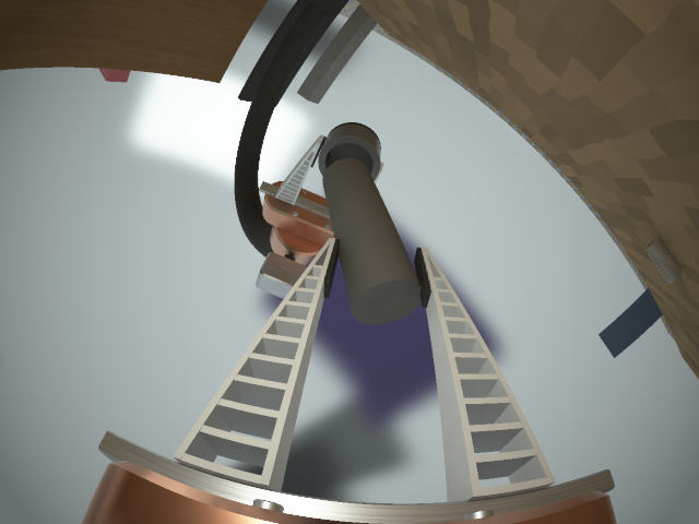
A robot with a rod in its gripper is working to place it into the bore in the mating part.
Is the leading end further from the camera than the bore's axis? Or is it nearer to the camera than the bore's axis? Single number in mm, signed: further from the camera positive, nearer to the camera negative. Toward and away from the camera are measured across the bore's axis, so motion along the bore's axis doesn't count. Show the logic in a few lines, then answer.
Leading end at (346,179), bore at (348,164)
Gap along the axis ≈ 11.2 mm
Pushed straight in, it lands at (348,170)
Its miss has a component of 6.1 px further from the camera
Scale that way ≈ 1.37 px/mm
Offset = 6.1 / 1.37 = 4.5 mm
So: +4.5
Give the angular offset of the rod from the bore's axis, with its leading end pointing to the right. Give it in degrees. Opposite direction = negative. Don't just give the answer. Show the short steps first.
Leading end at (346,179)
50 mm back along its center line: (364,232)
If it were straight, that would be at (335,231)
The difference has a component of 28.8 px to the right
At about 2.08 px/mm, that's 28.8 / 2.08 = 13.8 mm
Its tail end leans asin(13.8 / 50) = 16° that way, so its leading end points to the left
So: -16
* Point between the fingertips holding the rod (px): (377,250)
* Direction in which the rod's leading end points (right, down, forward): [-0.18, -0.72, 0.67]
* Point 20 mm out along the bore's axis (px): (345,180)
